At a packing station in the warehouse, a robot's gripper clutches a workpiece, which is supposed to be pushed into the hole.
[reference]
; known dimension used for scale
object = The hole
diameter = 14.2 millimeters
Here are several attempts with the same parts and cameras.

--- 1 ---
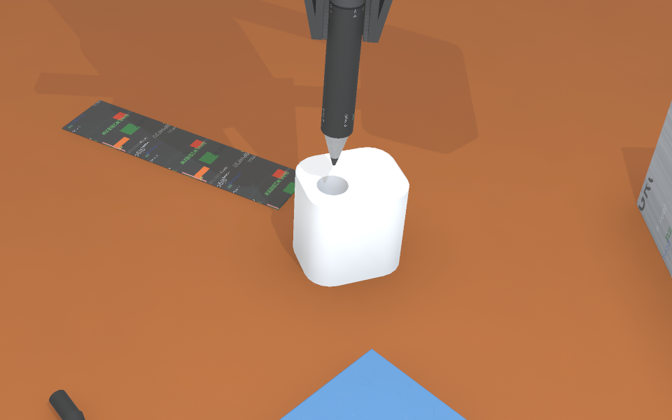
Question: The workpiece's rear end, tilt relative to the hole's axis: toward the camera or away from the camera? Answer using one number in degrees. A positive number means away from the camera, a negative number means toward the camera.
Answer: 0
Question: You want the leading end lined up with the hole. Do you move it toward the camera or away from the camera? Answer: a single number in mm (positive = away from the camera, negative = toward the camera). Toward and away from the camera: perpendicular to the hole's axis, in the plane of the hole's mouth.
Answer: 0.1
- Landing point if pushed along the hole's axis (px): (332, 185)

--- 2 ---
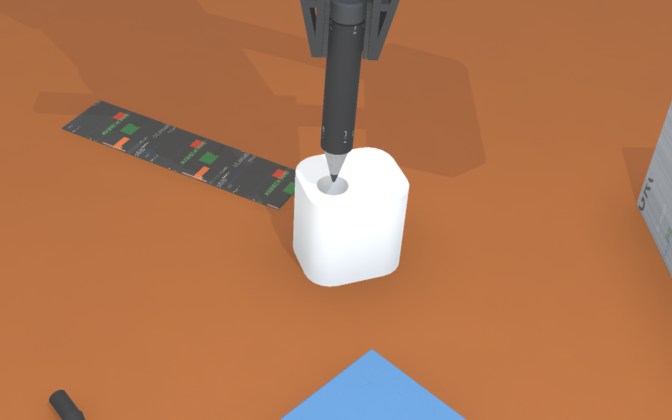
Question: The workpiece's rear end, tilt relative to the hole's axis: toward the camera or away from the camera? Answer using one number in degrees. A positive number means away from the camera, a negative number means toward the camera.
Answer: 1
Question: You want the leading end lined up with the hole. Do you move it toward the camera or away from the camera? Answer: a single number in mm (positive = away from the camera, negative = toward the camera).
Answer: 4.8
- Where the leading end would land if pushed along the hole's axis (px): (332, 192)

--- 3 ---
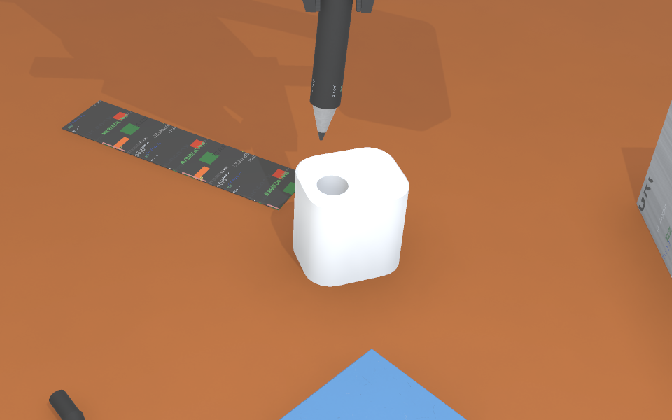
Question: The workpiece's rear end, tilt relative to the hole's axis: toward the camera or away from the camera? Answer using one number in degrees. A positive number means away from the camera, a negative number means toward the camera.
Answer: 7
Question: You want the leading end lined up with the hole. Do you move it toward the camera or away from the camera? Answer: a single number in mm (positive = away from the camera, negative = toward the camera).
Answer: -20.0
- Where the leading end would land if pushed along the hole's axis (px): (320, 157)

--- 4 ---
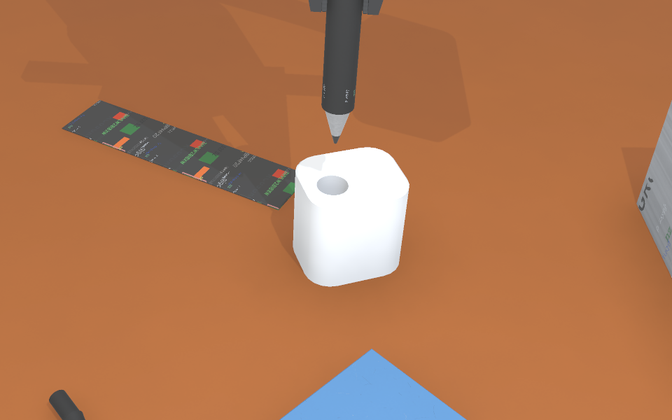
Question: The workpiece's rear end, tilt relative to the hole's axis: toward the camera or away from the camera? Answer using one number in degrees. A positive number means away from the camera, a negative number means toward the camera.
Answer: 0
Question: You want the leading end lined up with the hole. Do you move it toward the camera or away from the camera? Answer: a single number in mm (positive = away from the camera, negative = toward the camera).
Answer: 0.0
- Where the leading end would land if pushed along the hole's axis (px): (332, 185)

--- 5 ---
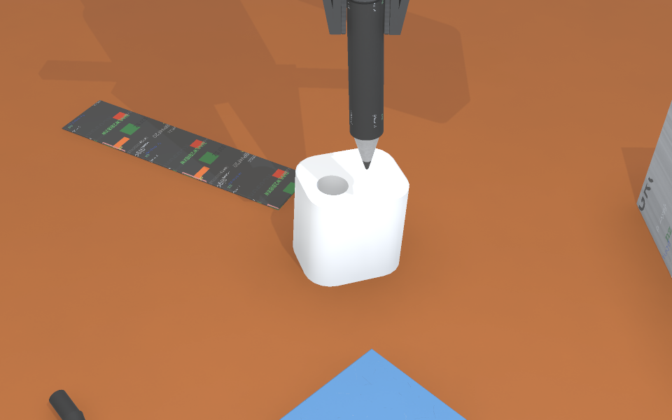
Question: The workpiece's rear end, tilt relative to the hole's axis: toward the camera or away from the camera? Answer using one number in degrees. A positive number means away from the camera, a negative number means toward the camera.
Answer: 0
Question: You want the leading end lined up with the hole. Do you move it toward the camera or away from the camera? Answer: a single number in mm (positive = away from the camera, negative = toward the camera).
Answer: 13.8
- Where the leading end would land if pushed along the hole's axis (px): (363, 207)

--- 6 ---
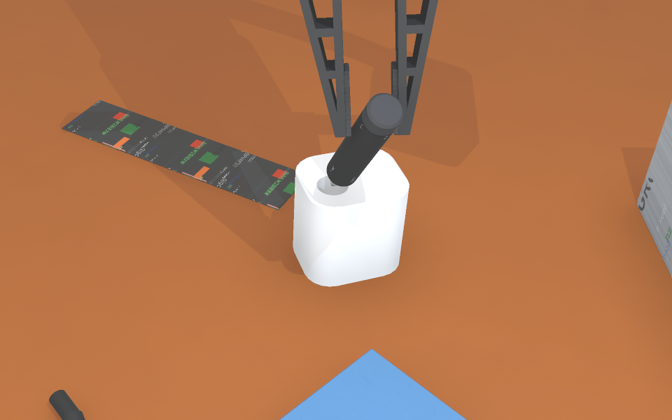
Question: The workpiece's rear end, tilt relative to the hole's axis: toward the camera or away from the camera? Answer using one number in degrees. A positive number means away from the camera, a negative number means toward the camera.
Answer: -33
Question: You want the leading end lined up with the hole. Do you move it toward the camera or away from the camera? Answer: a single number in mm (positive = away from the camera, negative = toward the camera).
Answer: 1.9
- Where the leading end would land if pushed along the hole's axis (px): (332, 187)

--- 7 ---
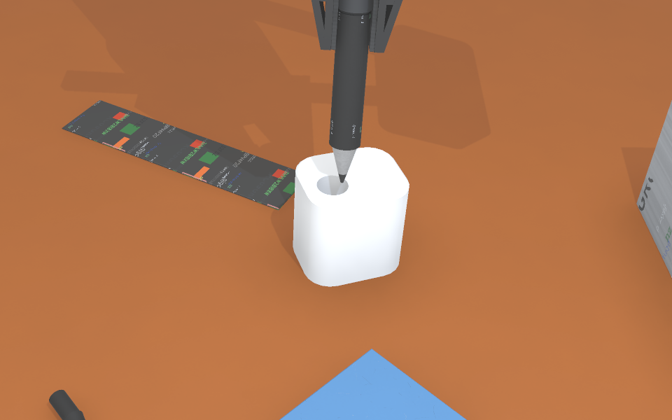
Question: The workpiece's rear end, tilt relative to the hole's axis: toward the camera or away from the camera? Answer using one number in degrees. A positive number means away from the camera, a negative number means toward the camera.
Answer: 10
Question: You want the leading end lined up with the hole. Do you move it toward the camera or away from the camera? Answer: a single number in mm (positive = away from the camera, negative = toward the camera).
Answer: -1.5
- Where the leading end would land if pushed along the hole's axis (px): (341, 183)

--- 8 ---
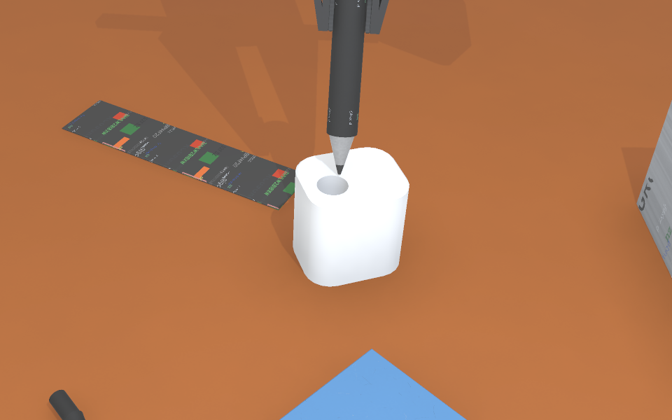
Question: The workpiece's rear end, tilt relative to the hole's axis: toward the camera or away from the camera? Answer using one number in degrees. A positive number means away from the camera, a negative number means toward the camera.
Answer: 20
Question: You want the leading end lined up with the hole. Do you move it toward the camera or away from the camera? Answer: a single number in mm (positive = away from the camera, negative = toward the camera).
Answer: -7.0
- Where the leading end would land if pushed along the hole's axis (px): (339, 176)
